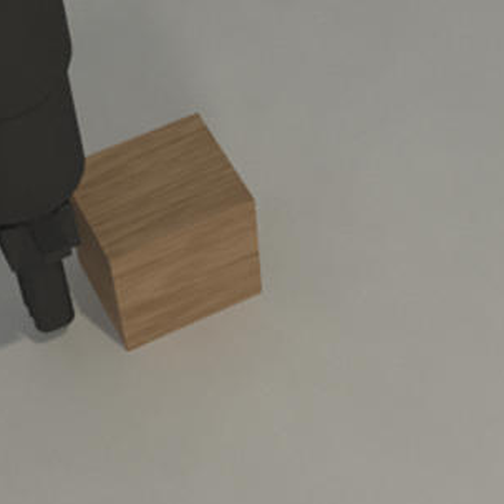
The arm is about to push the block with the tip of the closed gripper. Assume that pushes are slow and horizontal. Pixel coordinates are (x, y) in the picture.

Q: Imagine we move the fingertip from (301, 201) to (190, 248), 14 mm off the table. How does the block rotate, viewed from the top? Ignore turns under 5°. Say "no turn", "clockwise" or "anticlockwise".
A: no turn
